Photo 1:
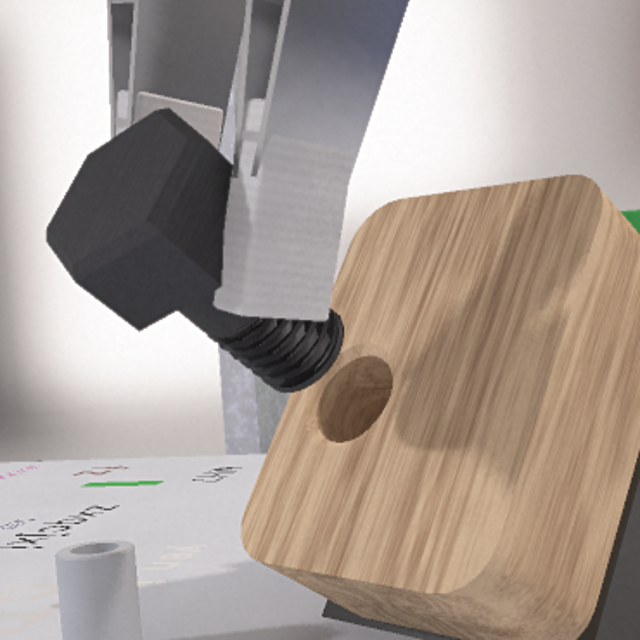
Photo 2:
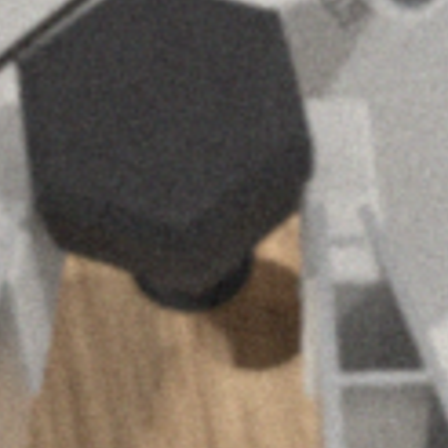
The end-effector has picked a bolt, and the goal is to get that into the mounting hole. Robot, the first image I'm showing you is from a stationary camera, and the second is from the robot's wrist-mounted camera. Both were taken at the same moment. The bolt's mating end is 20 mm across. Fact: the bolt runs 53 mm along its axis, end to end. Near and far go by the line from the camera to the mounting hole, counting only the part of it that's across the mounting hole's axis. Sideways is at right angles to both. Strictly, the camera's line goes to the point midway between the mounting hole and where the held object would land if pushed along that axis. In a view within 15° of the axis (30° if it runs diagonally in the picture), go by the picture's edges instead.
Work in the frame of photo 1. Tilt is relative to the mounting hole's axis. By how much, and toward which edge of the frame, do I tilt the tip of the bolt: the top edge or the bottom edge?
4° toward the top edge

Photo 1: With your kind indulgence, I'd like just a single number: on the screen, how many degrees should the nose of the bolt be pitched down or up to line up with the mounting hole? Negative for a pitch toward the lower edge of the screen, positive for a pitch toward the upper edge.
+4°

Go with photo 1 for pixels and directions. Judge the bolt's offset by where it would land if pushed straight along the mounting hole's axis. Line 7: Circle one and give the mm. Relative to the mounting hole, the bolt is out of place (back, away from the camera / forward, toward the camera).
Forward, toward the camera, 10 mm

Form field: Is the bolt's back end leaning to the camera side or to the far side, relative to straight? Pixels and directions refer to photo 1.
The back end leans 3° to the camera side.

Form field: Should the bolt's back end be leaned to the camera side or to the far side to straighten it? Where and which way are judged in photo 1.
The back end should be leaned 3° to the far side.

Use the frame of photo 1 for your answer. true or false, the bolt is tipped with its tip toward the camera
false
